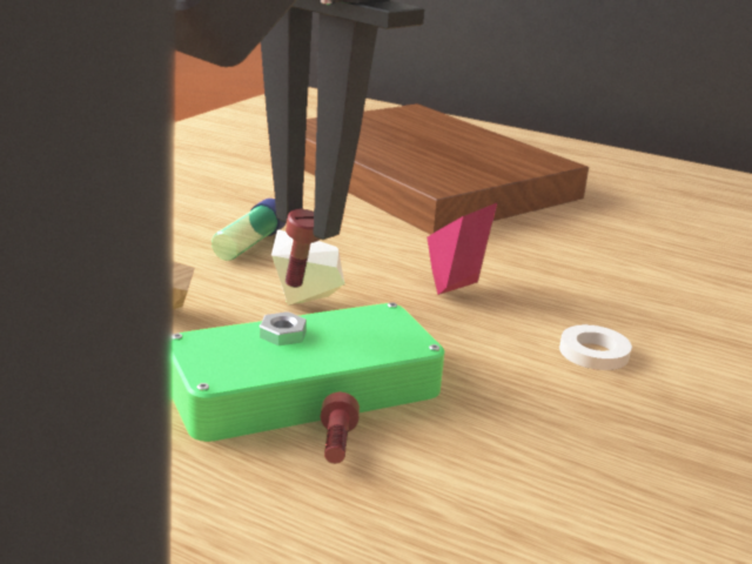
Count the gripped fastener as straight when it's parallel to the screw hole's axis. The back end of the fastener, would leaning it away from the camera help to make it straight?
Yes
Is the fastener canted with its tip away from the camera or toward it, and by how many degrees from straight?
Tip away from the camera, 10°
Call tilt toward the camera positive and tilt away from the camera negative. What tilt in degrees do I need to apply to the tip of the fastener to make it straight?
+10°
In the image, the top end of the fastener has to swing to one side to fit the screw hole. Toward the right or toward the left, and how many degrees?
Toward the left, 8°
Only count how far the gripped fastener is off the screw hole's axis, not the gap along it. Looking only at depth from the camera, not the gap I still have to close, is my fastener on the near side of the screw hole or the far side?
It's on the far side.
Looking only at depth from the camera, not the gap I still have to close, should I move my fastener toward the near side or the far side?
Toward the near side.
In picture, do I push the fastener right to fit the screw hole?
No
